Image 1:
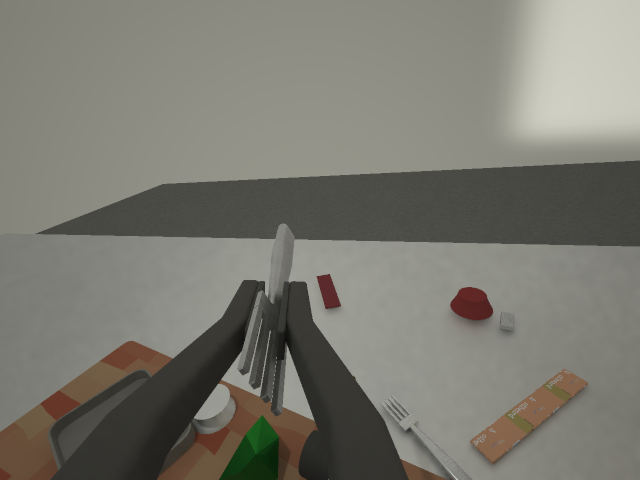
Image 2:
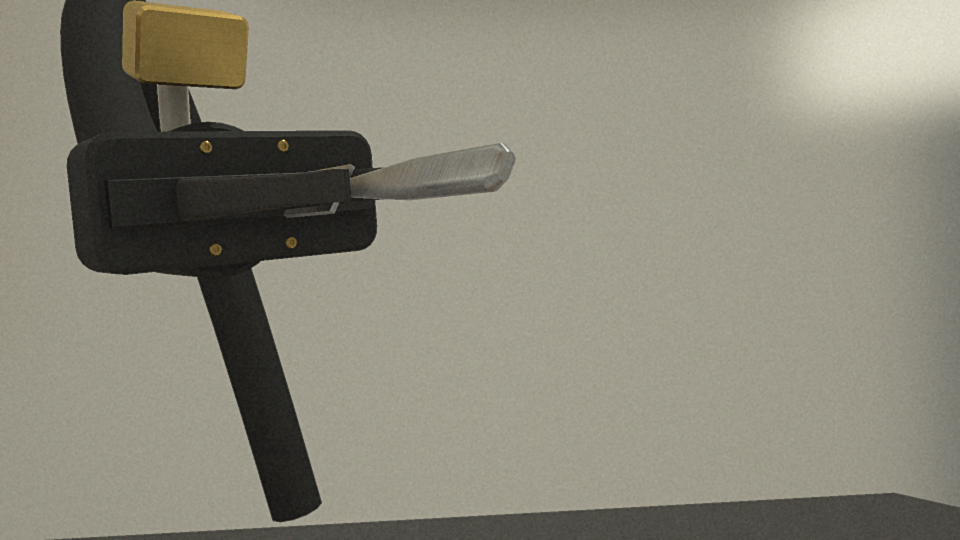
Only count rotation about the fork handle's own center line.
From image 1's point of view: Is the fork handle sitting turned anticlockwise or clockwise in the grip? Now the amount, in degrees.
32° anticlockwise
